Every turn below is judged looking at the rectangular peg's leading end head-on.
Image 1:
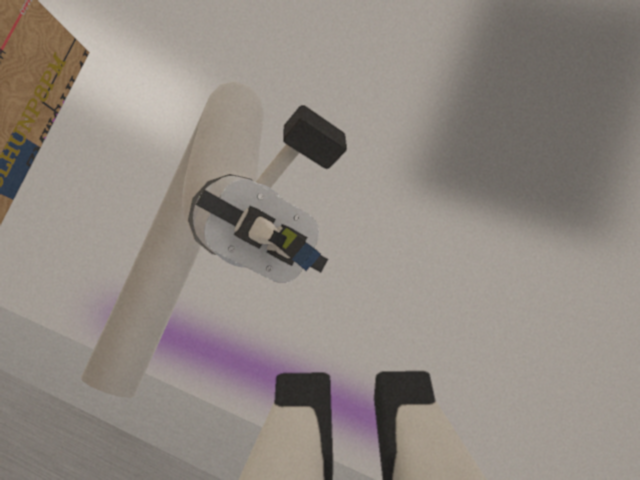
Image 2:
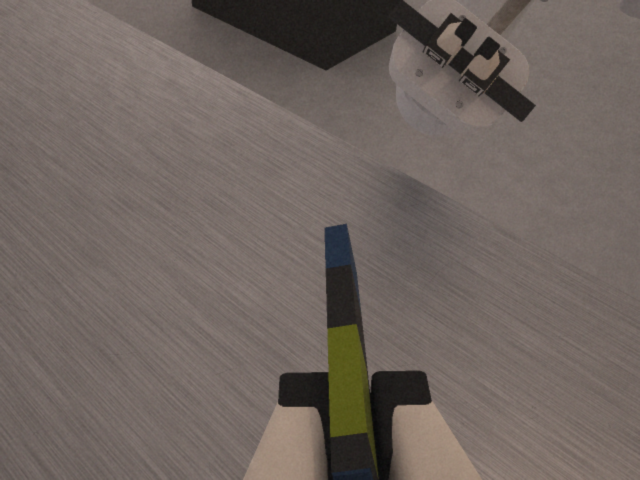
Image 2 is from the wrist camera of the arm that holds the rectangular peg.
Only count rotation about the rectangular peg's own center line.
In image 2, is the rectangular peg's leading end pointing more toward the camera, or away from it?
Away

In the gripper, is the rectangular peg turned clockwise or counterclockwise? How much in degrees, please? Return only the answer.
Clockwise, 11°

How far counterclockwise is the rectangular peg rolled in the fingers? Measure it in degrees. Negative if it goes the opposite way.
-11

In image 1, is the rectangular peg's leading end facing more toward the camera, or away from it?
Toward
